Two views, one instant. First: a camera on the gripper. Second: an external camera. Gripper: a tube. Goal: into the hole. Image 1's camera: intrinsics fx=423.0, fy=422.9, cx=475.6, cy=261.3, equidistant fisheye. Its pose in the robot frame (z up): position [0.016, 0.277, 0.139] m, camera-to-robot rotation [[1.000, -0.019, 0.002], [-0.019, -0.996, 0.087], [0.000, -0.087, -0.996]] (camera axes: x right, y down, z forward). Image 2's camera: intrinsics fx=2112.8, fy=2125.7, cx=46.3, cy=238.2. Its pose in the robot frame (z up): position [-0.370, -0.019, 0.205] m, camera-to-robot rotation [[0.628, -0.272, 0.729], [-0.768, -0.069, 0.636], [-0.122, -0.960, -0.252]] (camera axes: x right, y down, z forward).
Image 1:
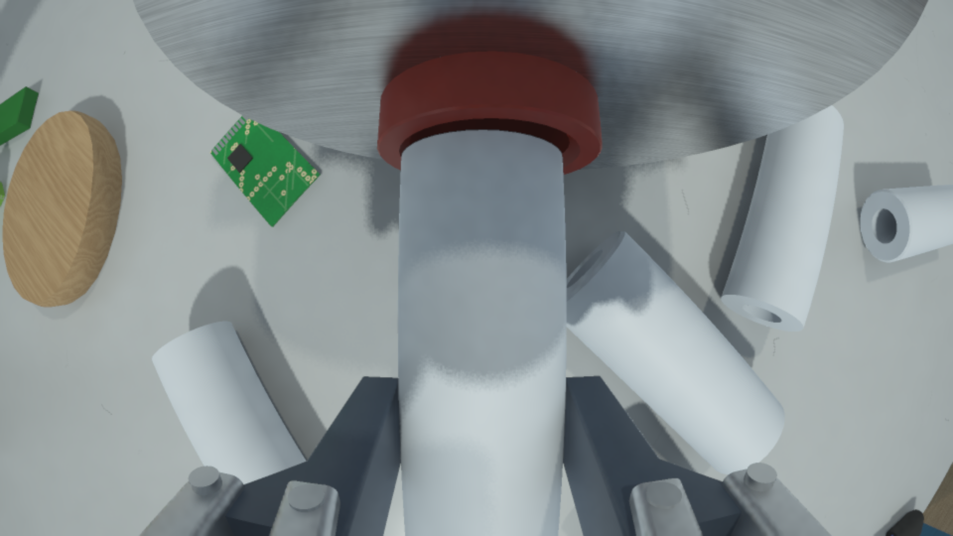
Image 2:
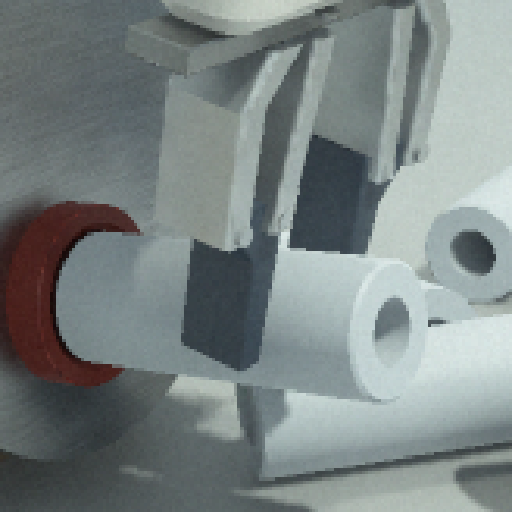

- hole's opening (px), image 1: (489, 155)
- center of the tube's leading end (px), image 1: (481, 160)
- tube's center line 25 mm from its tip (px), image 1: (482, 284)
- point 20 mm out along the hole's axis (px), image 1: (490, 252)
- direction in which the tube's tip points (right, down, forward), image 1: [0.00, -1.00, 0.09]
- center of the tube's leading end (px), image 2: (98, 296)
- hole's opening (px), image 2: (98, 296)
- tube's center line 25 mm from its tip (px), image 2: (178, 306)
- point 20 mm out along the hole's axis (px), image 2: (161, 303)
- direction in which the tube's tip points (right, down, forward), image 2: [-0.76, -0.07, 0.65]
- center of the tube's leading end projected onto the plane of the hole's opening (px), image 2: (94, 296)
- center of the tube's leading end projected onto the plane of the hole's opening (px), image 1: (481, 154)
